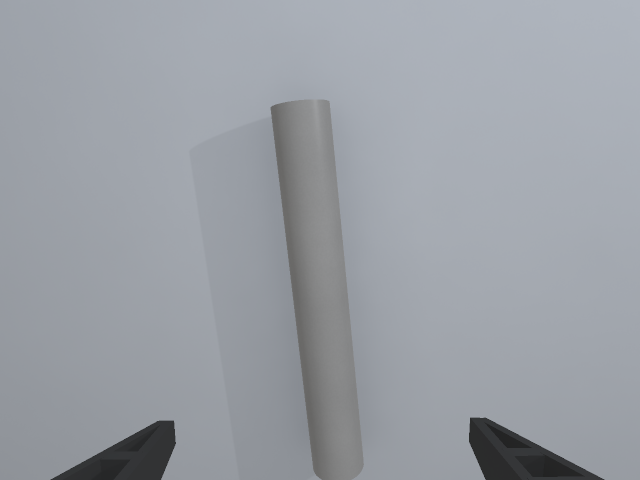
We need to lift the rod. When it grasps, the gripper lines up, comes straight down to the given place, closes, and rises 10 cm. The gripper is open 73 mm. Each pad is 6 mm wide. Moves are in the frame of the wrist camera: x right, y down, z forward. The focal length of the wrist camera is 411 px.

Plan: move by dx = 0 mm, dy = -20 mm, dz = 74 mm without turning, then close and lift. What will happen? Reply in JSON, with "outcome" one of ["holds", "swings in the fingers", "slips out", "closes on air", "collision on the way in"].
{"outcome": "slips out"}
